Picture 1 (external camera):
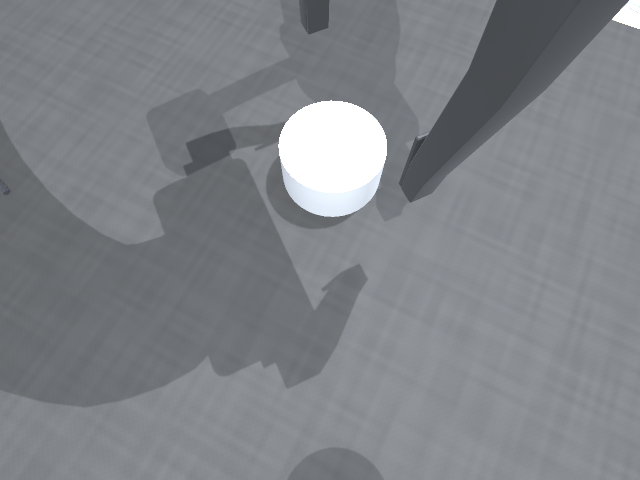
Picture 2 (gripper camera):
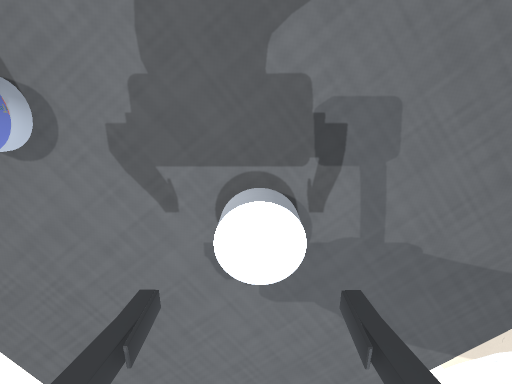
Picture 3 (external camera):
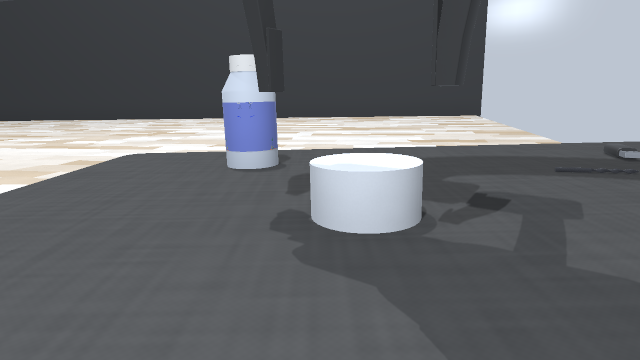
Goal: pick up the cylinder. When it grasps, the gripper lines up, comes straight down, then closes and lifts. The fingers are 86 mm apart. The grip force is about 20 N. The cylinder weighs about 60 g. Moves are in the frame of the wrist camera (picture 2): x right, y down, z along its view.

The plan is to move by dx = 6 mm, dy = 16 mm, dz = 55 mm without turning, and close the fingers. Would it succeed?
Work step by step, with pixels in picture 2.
Open fingertips: (198, 289) and (323, 289)
Their height above the table: 15 mm
Way in: clear.
Between the pads: nothing. They close 8 mm to the side of it.
Answer: No.
